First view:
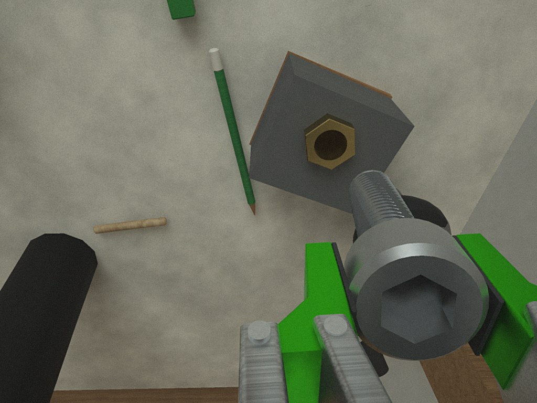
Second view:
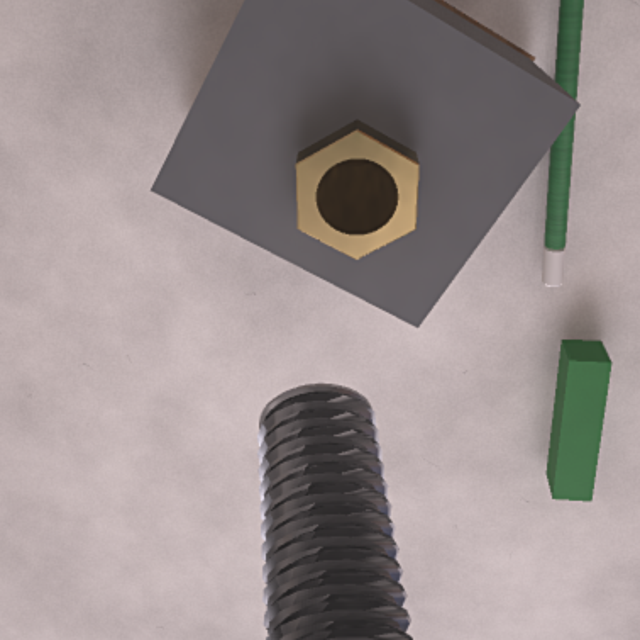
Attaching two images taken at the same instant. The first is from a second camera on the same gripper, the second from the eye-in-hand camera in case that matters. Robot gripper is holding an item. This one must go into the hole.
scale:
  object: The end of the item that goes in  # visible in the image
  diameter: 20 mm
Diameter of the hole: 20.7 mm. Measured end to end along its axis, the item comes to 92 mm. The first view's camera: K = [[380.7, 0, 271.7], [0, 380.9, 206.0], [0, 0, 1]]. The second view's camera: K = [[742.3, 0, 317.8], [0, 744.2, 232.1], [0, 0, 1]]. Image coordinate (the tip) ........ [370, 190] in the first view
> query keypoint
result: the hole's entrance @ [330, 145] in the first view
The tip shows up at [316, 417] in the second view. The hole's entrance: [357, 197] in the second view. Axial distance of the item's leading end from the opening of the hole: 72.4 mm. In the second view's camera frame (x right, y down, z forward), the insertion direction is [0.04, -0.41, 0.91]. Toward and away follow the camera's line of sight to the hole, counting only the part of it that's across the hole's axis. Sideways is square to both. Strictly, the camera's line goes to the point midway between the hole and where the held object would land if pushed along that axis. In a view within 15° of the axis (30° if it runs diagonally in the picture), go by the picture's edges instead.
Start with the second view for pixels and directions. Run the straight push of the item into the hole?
Not yet. Swing the item's rear end 7° to the left and 16° toward the viewer, pivoting on its tip. Shift the item 7.5 mm to the right and 10.7 mm toward the viewer. Then push it straight in.
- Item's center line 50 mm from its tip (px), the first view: [388, 234]
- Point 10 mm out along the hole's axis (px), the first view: [333, 152]
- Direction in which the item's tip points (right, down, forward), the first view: [0.13, -0.33, 0.94]
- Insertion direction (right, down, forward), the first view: [-0.02, -0.56, 0.83]
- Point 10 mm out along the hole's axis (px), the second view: [357, 213]
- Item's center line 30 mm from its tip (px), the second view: [334, 600]
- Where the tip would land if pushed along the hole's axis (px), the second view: [326, 236]
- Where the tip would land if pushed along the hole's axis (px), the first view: [342, 128]
